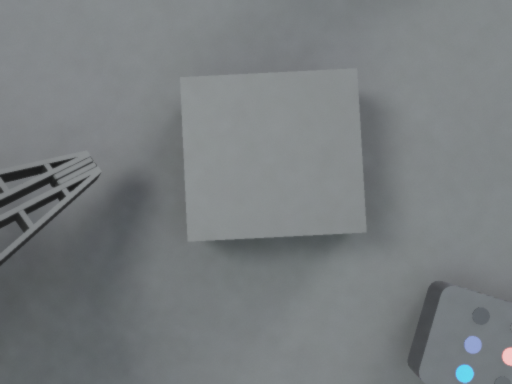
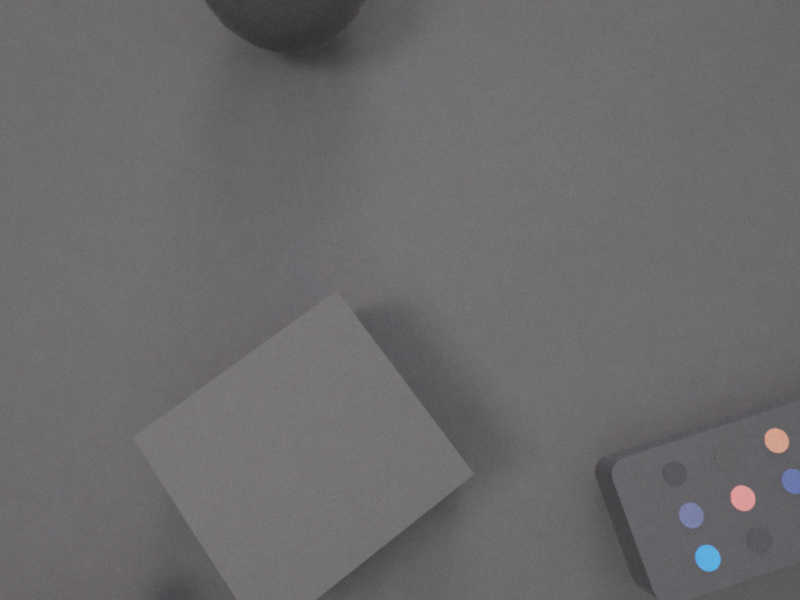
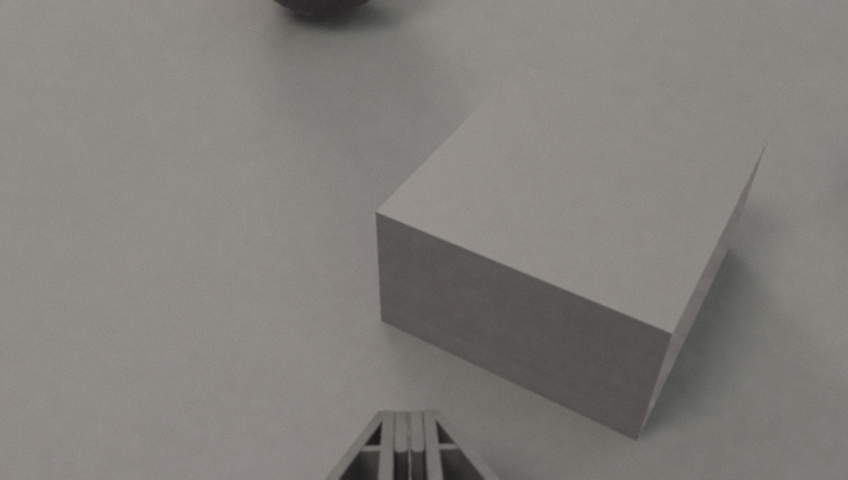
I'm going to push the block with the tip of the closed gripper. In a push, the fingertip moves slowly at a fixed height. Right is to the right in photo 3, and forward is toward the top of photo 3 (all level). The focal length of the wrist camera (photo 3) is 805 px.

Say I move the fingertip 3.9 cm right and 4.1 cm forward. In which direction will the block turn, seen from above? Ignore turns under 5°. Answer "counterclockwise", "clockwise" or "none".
counterclockwise

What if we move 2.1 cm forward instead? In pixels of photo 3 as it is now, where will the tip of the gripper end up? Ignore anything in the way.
(410, 339)

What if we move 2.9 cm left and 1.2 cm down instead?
(246, 473)

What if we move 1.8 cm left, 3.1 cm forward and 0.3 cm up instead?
(317, 284)
